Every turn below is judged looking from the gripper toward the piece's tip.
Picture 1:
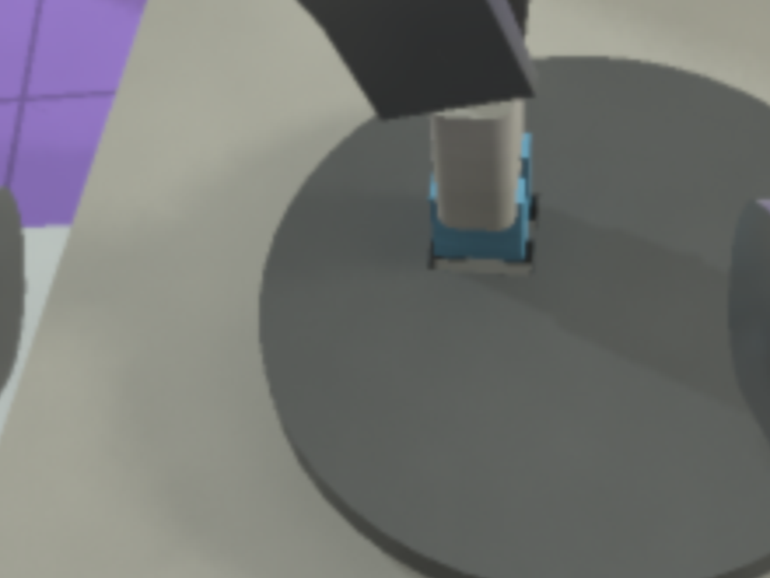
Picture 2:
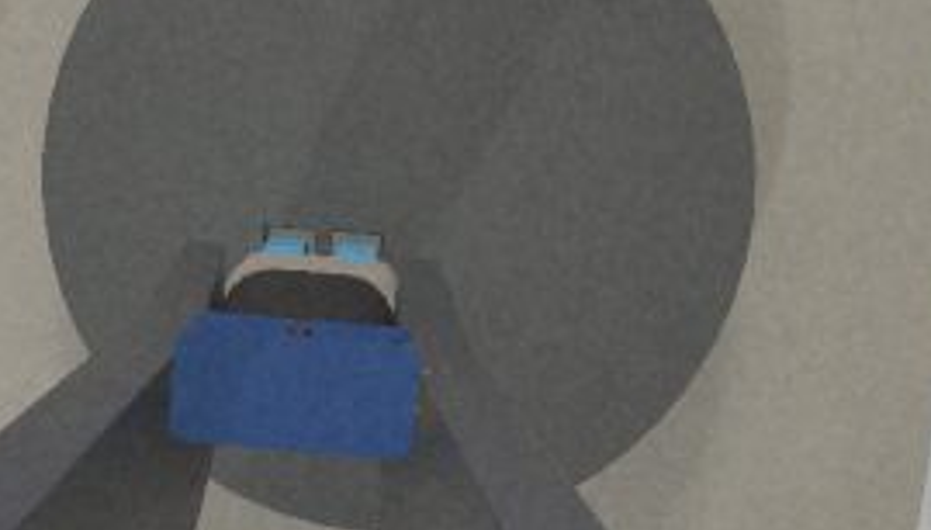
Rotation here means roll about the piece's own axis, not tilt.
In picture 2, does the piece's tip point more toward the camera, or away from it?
Away
